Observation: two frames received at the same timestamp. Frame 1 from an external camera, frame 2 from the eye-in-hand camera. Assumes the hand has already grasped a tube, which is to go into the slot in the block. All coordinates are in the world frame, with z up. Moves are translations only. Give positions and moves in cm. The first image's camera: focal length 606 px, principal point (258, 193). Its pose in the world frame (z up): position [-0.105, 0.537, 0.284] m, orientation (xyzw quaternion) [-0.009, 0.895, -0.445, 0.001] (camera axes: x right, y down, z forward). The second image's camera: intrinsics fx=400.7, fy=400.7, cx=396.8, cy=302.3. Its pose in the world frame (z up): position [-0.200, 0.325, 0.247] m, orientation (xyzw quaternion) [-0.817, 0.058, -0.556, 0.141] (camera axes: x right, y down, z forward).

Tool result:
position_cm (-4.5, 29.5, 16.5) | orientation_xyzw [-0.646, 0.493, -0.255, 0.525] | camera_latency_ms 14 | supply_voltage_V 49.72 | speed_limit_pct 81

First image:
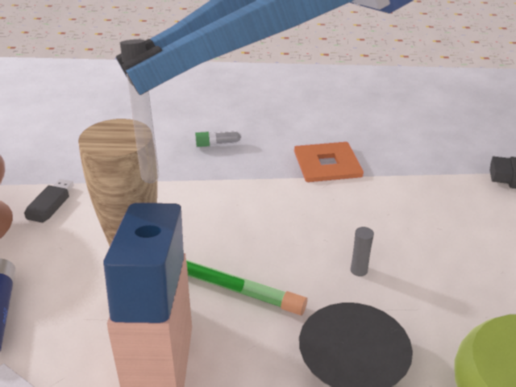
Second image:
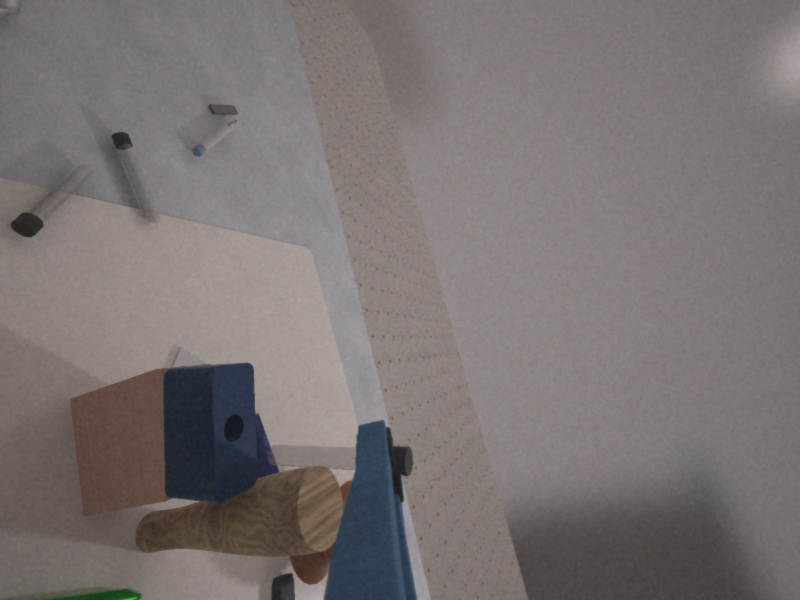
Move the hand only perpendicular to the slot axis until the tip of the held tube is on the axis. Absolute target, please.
(-4.4, 30.6, 16.7)
